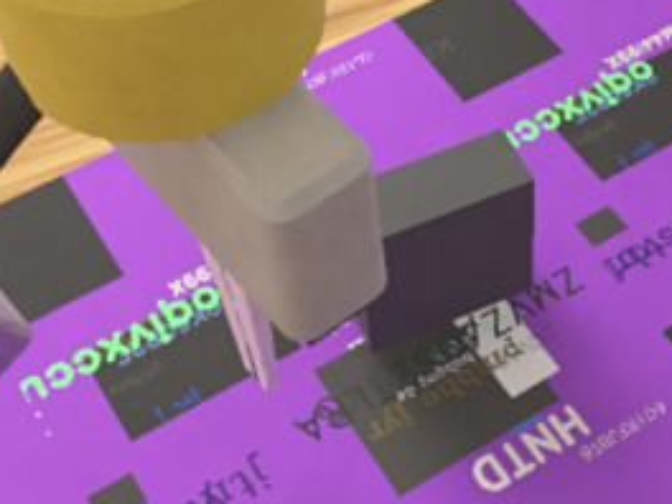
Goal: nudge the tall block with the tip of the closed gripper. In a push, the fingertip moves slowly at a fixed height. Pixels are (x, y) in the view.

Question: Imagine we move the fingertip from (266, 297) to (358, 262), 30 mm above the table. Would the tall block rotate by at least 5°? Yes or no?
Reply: No
